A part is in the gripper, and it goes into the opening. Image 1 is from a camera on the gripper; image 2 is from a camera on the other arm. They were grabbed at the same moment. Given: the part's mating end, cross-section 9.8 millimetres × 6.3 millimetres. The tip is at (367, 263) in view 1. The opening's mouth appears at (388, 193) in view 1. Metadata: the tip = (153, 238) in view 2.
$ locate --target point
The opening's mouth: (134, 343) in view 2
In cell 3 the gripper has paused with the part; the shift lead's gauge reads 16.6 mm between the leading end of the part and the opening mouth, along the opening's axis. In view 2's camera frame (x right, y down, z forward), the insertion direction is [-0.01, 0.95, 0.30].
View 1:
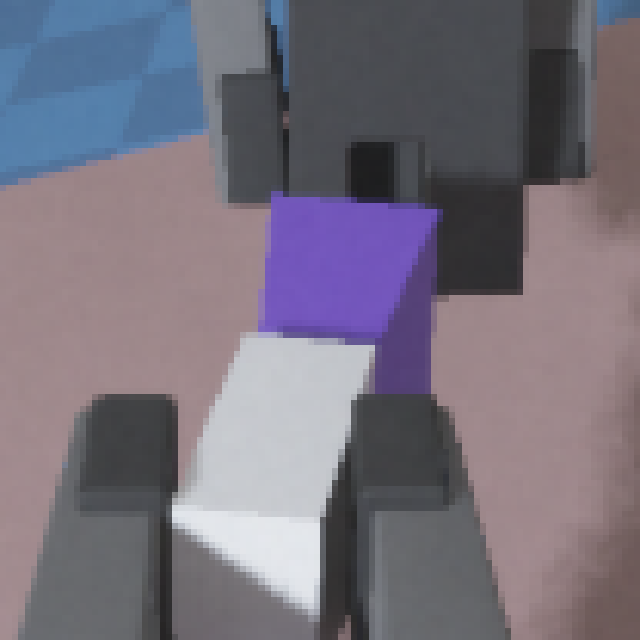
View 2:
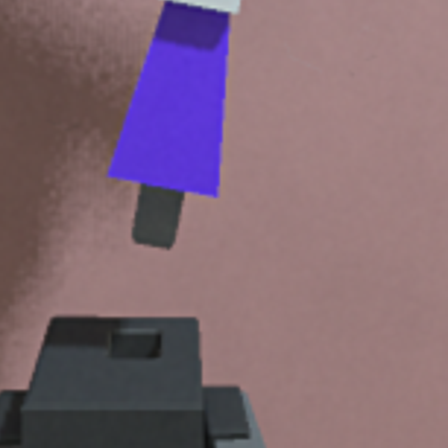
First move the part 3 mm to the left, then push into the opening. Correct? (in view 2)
Not yet. Swing the part's back end 10° to the left, pivoting on its tip. Roll it 2° anticlockwise, as seen from its back end. Then make that move, and push it straight in.
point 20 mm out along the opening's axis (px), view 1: (399, 279)
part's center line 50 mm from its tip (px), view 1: (273, 539)
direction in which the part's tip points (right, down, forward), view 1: [0.13, -0.36, 0.92]
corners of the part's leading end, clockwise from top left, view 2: (137, 226), (172, 233), (170, 250), (132, 242)
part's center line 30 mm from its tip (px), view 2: (192, 34)
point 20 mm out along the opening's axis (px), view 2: (133, 215)
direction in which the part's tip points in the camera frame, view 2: [-0.19, 0.93, 0.31]
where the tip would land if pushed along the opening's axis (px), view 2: (153, 343)
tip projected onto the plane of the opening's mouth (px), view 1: (360, 193)
